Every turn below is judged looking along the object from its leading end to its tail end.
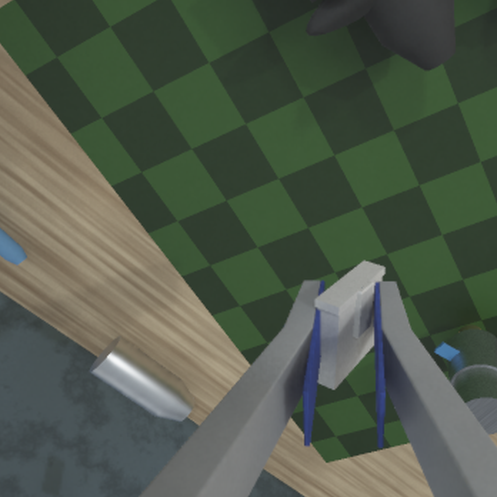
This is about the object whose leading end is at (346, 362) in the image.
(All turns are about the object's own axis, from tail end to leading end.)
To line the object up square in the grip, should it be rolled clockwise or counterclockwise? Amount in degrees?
28° clockwise
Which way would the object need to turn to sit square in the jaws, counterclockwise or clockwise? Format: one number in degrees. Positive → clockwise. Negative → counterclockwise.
28
